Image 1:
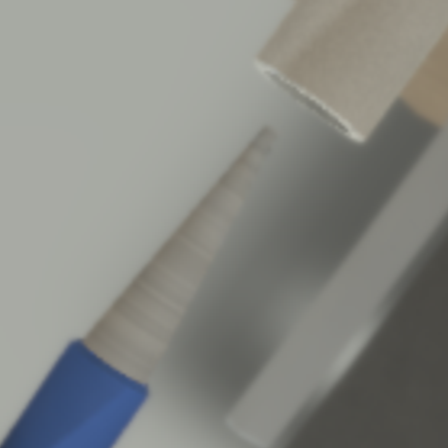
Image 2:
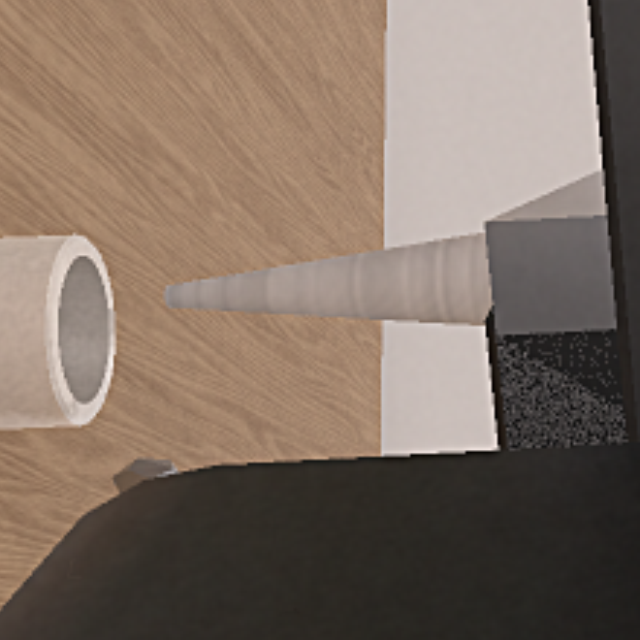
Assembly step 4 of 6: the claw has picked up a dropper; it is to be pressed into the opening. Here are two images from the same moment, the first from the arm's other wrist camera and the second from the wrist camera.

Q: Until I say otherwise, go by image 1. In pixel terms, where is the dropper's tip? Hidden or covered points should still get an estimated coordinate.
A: [272, 129]
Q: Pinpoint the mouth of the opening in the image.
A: [307, 102]
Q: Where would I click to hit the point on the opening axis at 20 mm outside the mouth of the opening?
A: [217, 225]
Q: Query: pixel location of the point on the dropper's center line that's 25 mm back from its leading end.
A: [170, 279]
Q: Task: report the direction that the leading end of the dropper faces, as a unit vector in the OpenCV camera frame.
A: [0.55, -0.81, -0.21]
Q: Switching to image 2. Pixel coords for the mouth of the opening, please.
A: [84, 329]
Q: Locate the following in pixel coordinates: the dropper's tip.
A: [168, 296]
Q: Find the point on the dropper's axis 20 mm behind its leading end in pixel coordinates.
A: [371, 285]
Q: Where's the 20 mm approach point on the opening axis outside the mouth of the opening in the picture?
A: [301, 320]
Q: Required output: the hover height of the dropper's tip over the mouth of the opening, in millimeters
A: 5
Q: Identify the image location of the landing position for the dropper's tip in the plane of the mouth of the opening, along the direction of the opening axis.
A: [116, 298]
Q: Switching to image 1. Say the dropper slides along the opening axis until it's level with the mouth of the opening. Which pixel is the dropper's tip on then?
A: [293, 99]
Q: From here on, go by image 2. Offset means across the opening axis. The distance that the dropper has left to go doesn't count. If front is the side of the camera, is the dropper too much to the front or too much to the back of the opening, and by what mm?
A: Too much to the back, 9 mm.
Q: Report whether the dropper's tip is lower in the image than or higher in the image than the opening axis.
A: higher
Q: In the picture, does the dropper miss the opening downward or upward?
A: It misses upward in the picture.
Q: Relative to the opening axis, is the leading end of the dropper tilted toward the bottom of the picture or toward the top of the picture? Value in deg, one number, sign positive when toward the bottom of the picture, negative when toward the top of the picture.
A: +1
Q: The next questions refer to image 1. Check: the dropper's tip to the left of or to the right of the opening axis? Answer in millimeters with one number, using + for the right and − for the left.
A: -2
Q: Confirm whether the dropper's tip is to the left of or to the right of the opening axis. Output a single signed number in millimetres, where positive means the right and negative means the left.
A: -2
